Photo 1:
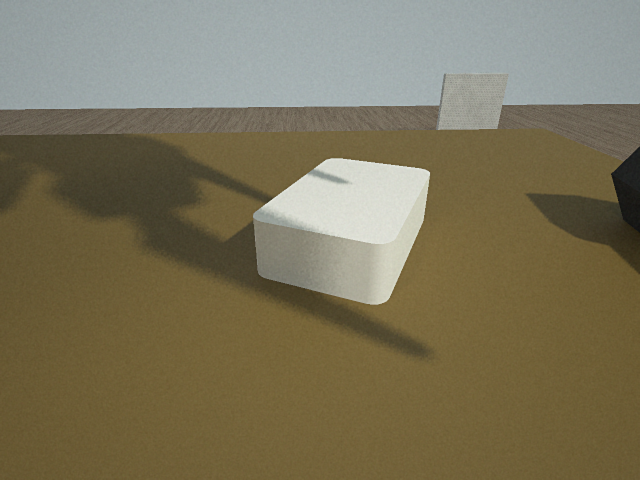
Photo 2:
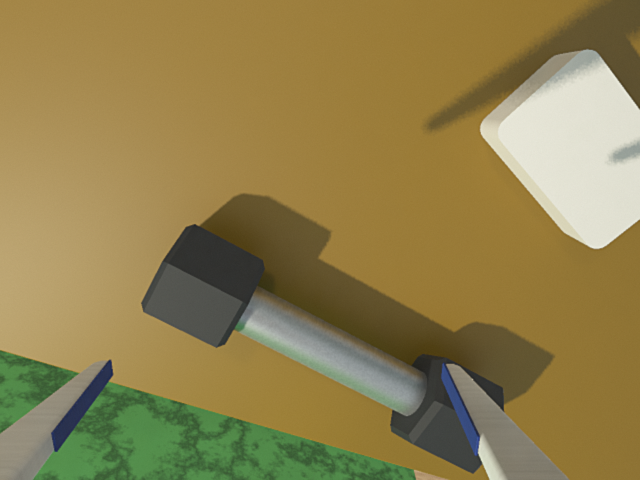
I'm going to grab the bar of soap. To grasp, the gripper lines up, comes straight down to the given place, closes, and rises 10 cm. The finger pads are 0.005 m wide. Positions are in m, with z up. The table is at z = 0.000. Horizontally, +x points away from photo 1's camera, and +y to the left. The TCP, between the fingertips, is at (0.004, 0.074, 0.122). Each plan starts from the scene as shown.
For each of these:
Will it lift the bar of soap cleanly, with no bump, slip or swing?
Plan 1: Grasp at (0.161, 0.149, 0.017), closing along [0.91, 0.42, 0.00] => No
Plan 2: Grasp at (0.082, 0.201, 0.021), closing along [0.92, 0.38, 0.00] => No
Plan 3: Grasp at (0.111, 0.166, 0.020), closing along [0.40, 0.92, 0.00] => Yes
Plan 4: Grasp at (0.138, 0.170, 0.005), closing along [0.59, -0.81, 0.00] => No
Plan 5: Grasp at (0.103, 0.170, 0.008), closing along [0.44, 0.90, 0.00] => Yes
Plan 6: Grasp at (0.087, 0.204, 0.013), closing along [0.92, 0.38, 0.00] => No
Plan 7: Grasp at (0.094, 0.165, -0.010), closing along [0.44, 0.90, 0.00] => No
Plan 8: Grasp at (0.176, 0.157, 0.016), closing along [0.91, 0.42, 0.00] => No
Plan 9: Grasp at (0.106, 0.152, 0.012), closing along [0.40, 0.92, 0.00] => Yes
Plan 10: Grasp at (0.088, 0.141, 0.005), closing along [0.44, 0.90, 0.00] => No
